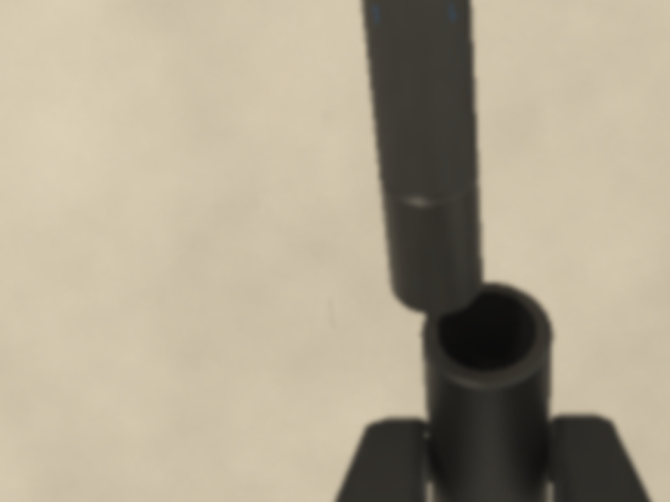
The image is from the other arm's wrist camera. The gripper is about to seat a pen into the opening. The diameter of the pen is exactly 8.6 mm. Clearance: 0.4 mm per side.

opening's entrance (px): (486, 329)
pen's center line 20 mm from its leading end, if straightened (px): (428, 113)
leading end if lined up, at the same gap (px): (486, 284)
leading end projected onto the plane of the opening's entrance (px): (439, 331)

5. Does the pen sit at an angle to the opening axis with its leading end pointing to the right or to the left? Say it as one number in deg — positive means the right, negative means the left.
1

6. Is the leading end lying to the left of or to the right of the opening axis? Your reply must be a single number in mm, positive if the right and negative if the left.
-4.4

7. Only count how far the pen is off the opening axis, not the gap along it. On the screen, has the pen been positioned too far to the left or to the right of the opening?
It has been positioned too far to the left.

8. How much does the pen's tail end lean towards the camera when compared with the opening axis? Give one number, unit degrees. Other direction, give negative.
-1
